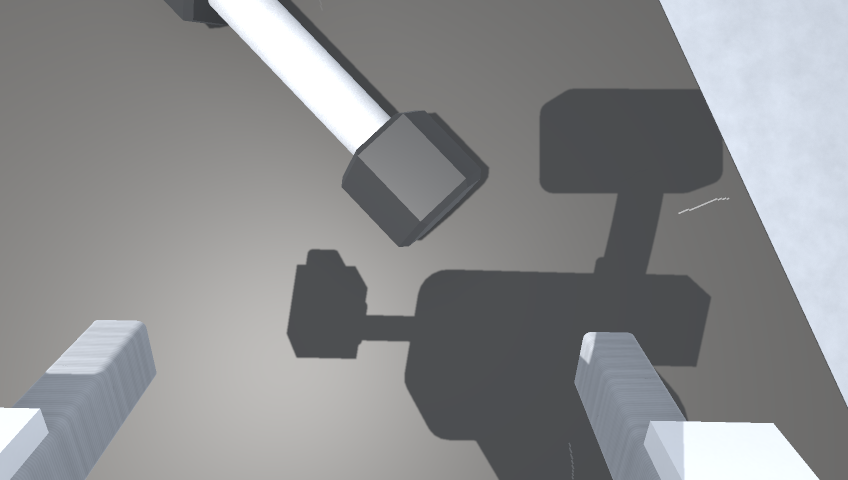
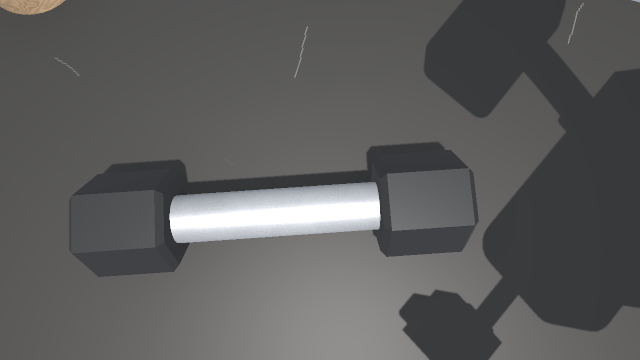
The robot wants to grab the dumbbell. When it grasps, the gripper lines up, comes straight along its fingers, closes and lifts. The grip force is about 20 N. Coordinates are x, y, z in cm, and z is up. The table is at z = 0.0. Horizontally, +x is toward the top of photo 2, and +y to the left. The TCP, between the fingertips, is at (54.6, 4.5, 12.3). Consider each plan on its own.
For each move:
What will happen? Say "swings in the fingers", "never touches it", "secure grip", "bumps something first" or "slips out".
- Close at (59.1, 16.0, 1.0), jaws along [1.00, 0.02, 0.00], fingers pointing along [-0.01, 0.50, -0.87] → secure grip
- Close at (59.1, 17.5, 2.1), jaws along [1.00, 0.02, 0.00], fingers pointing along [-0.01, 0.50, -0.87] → secure grip
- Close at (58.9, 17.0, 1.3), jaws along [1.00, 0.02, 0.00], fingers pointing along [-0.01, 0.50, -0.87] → secure grip
